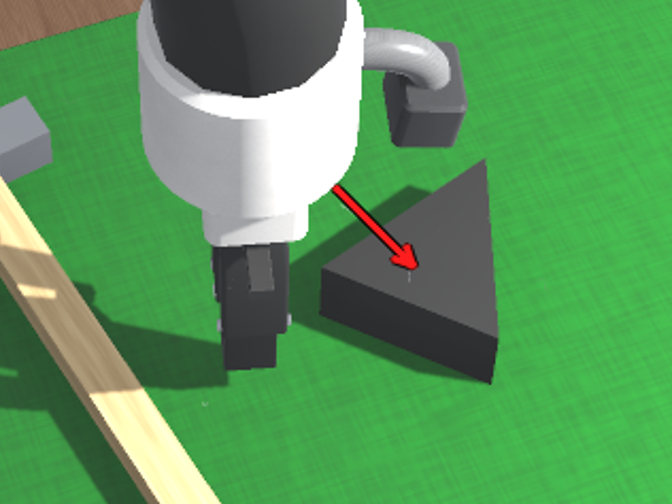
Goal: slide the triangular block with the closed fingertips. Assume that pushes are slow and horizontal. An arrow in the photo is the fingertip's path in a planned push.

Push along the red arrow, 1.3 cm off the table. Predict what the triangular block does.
It slides along with almost no turn.
